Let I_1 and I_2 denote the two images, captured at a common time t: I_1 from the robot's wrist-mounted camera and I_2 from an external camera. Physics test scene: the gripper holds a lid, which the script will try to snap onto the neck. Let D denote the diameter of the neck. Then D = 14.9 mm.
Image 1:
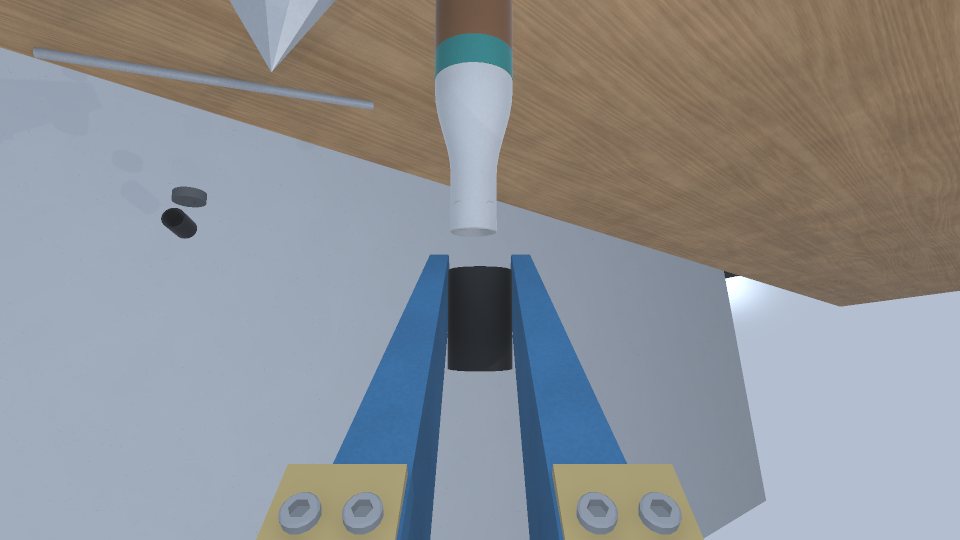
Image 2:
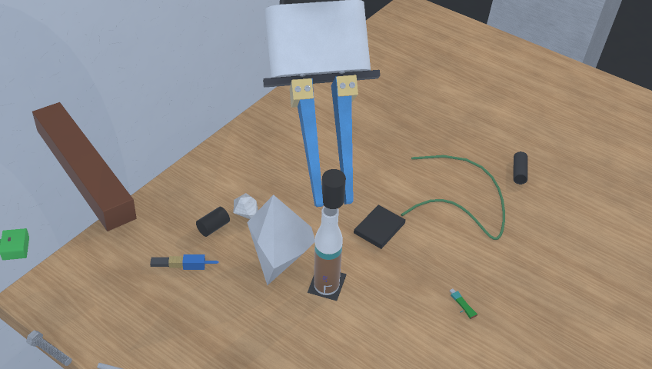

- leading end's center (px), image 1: (479, 269)
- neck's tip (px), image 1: (473, 232)
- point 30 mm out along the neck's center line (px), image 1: (473, 326)
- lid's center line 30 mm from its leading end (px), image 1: (479, 366)
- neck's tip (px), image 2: (330, 210)
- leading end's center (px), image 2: (332, 200)
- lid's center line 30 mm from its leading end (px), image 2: (333, 178)
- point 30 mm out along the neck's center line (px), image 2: (331, 189)
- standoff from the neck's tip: 12.3 mm
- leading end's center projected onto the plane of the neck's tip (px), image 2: (332, 208)
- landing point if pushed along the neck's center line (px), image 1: (479, 231)

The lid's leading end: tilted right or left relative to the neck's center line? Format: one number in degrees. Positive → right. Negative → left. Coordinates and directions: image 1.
0

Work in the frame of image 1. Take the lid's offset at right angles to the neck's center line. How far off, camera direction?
2.1 mm too close to the camera.

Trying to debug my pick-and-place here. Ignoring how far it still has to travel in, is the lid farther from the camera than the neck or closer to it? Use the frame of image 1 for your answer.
Closer
